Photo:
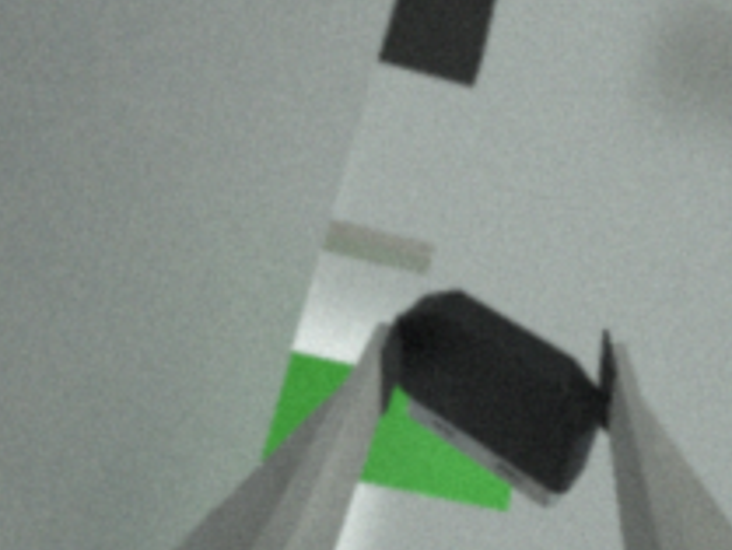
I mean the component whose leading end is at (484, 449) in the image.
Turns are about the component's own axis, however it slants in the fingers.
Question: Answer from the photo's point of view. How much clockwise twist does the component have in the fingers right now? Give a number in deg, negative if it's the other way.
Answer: +31
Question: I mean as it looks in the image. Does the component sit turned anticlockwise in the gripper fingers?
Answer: No
